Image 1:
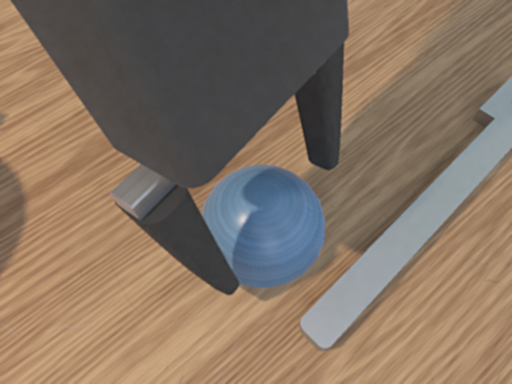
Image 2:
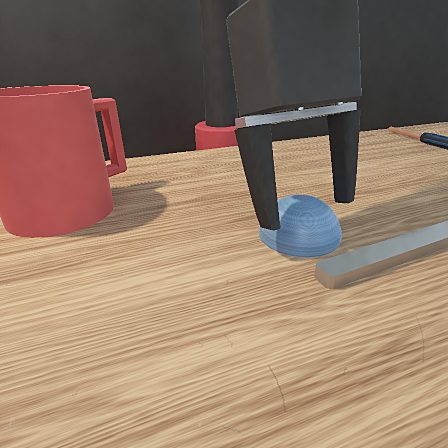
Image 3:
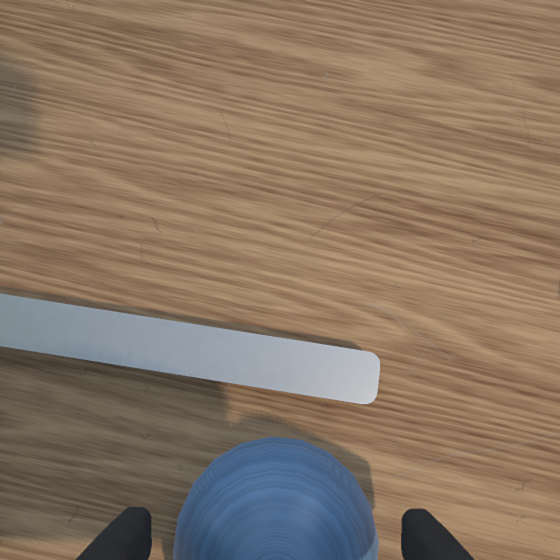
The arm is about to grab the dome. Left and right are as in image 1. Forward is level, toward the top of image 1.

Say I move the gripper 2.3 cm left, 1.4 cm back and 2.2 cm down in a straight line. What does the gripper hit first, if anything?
The dome
